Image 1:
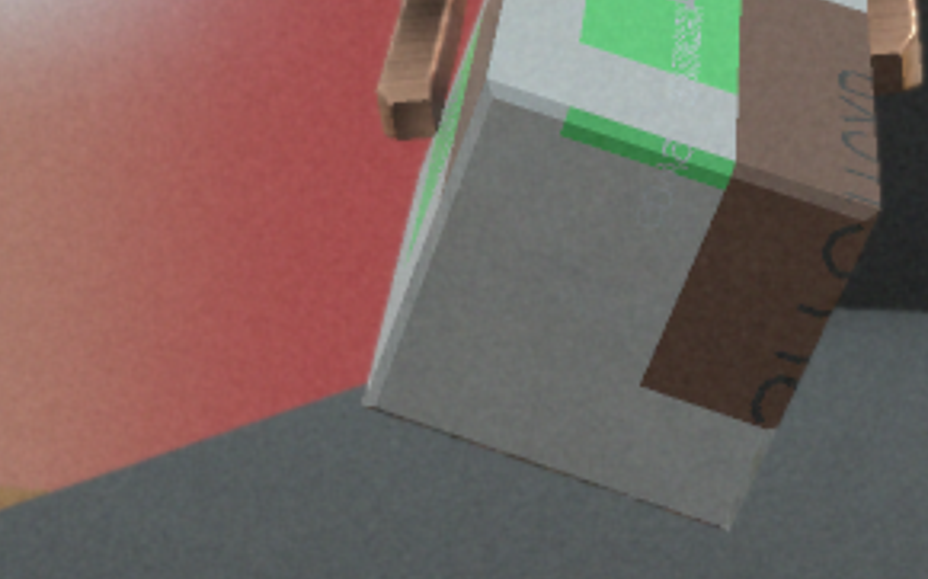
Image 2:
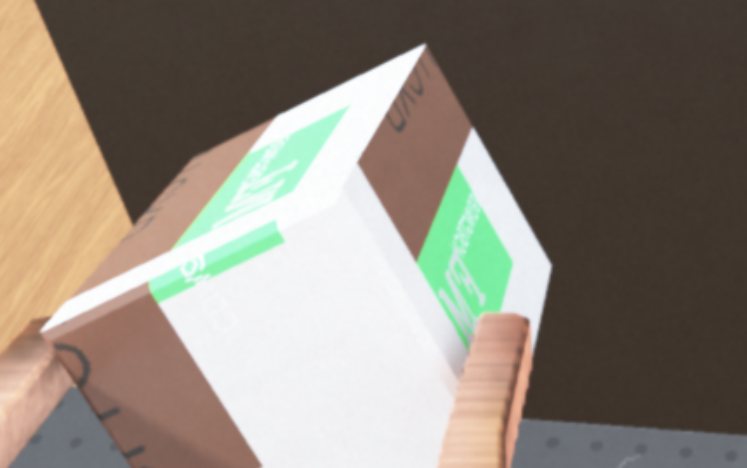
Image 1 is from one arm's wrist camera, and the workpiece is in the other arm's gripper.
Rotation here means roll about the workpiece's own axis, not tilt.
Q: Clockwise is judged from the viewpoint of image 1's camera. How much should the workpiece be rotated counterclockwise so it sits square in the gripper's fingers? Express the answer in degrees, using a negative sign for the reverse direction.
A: +26.6

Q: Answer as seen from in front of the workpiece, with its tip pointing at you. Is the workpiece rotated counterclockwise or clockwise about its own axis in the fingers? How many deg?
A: Clockwise, 26.6 deg

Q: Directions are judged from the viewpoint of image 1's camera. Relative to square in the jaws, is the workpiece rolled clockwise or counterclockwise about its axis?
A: Clockwise

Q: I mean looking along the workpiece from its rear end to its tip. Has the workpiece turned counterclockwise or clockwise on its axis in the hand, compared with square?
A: Counterclockwise
